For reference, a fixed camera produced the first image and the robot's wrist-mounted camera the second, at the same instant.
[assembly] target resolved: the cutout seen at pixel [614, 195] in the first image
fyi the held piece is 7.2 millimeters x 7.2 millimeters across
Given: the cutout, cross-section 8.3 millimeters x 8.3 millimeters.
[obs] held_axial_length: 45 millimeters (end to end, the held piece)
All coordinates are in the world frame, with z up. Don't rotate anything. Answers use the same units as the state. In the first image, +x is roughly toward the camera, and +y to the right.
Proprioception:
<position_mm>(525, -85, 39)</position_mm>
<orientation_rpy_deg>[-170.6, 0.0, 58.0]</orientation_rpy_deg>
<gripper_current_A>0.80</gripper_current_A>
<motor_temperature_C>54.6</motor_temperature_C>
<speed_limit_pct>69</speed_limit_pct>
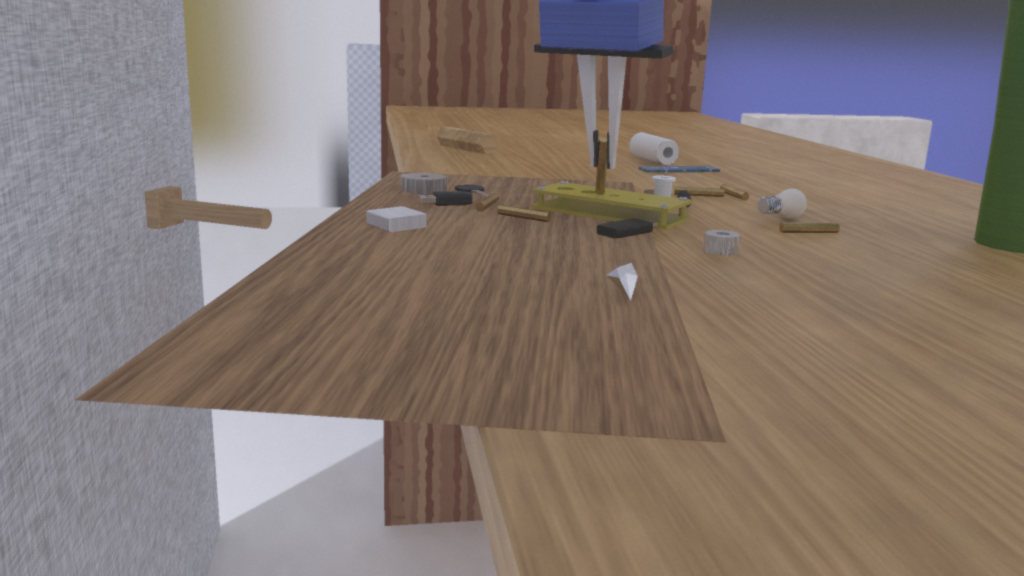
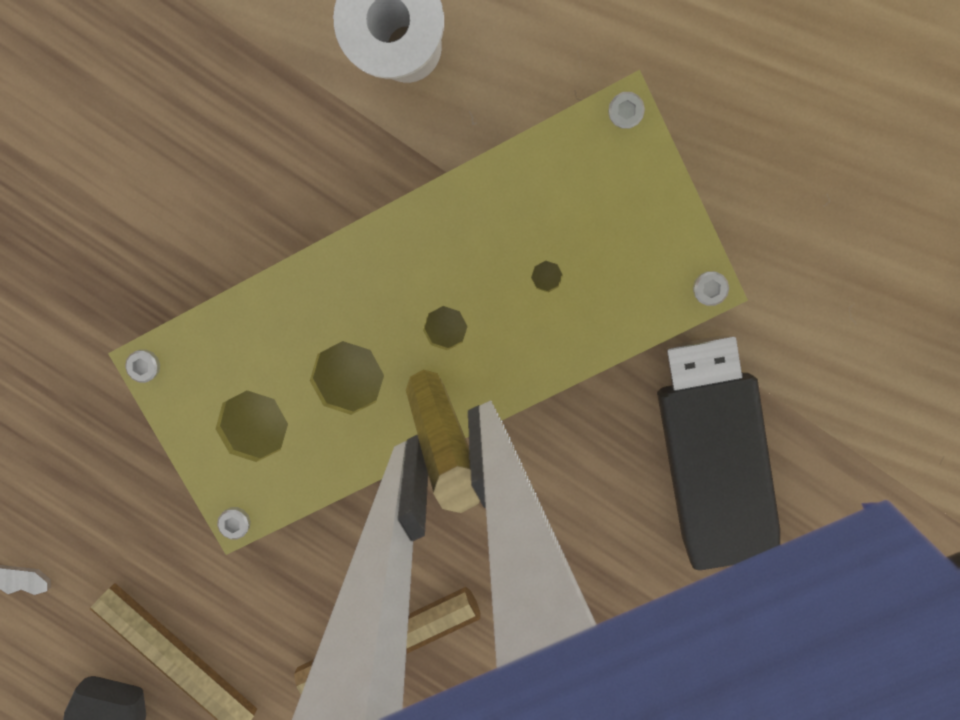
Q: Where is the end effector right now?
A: (525, -85, 39)
